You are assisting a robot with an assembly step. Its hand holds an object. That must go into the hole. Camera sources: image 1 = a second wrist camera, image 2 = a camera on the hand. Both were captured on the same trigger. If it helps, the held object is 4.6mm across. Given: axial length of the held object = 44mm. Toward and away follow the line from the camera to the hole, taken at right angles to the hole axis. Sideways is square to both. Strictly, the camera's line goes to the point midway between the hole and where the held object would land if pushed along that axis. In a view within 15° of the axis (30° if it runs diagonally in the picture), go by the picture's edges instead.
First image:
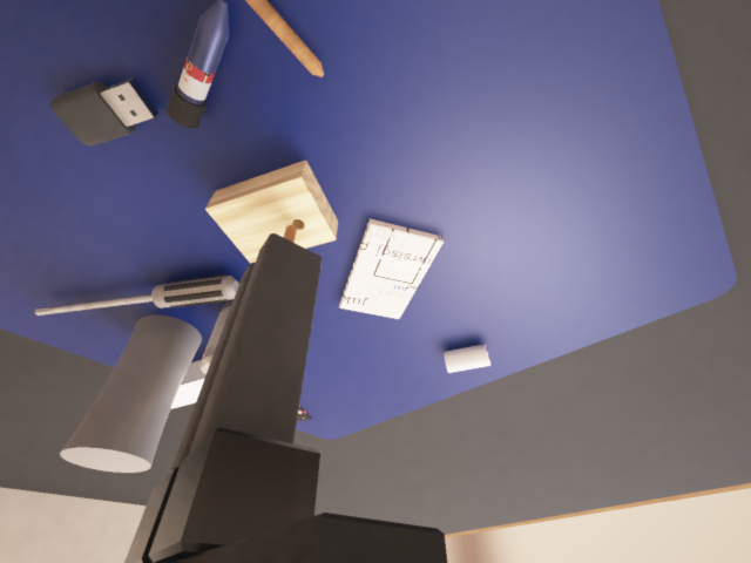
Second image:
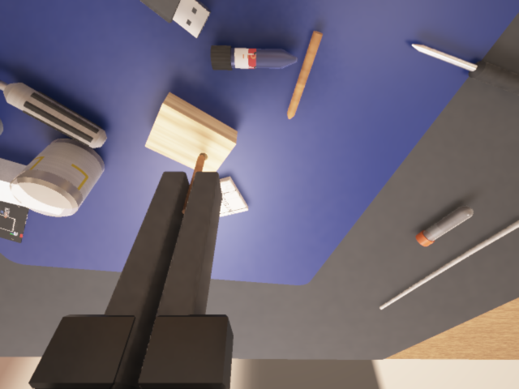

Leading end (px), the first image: (292,225)
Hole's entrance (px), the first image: (297,224)
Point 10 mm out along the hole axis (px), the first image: (294,240)
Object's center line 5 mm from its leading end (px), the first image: (290,232)
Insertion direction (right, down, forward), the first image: [0.00, -0.73, 0.69]
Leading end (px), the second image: (202,155)
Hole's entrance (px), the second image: (203,156)
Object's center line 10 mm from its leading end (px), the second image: (199,166)
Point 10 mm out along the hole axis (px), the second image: (200,167)
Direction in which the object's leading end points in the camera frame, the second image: [0.00, -0.73, 0.69]
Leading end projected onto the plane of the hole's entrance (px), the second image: (202,153)
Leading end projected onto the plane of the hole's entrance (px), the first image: (293,222)
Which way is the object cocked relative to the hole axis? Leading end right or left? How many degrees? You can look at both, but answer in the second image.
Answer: 0°
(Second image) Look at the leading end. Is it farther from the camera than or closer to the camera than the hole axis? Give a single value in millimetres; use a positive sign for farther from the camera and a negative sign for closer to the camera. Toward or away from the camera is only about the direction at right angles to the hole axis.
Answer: -2
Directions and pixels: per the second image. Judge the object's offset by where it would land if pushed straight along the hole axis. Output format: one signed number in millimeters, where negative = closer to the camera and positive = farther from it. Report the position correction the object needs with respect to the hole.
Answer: 2
